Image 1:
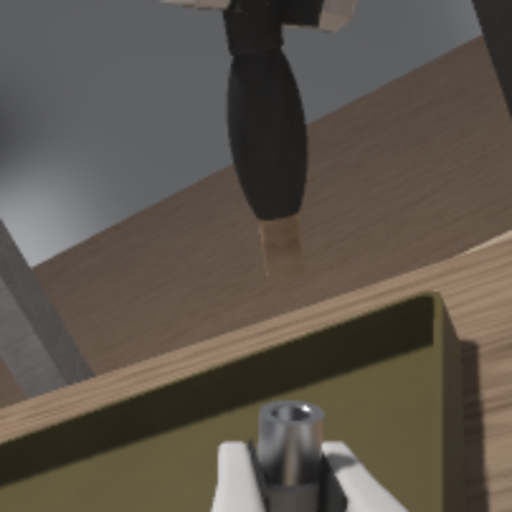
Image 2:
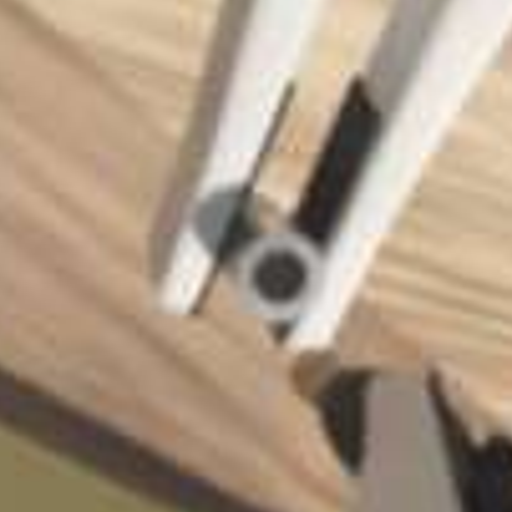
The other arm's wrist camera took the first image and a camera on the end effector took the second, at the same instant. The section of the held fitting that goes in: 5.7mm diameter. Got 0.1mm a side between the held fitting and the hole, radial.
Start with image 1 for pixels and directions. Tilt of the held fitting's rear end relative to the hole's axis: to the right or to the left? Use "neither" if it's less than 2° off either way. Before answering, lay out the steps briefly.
Tip at (285, 273)
30 mm back along its center line: (257, 57)
If it were straight, that would be at (297, 52)
The difference has a component of 39.0 px to the left
At about 7.57 px/mm, that's 39.0 / 7.57 = 5.2 mm
Its rear end leans asin(5.2 / 30) = 10° that way, so its tip points to the right
Final answer: Left
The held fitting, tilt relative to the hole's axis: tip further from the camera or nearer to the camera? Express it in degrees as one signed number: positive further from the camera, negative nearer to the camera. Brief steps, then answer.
If it were straight, the held fitting would be seen about 75° from end-on
It's seen about 71° from end-on
Its rear end leans 75 - 71 = 4° nearer to the camera, so its tip points further from the camera
Final answer: 4
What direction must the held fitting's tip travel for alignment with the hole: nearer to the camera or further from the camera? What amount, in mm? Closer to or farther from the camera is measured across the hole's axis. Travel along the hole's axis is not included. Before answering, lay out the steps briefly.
Image 1: tip at (285, 273), hole at (291, 412)
Image 2: tip at (313, 372), hole at (280, 277)
Let g be the gap along the axis, d the offset away from image 1's camera, and s the offset to the right in image 1
s ≈ -2.0 mm
In image 1 it looks 20.2 mm out along the axis: 0.92 g + 0.38 d = 20.2
In image 2 it looks -3.0 mm across the axis (right is positive): -0.9 d - 0.44 s = -3.0
Solving: g = 20.2 mm, d = 4.3 mm
Final answer: Nearer, 4.3 mm
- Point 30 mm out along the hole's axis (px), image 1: (303, 211)
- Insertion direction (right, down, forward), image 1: [0.00, 0.91, 0.42]
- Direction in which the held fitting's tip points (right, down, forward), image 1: [0.18, 0.87, 0.46]
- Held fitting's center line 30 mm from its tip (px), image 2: (445, 474)
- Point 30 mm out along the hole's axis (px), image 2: (337, 355)
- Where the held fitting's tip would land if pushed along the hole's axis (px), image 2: (277, 319)
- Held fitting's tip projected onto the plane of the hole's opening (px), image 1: (279, 401)
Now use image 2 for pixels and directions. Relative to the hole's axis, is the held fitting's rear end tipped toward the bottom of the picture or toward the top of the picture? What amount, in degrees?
Down, 1°
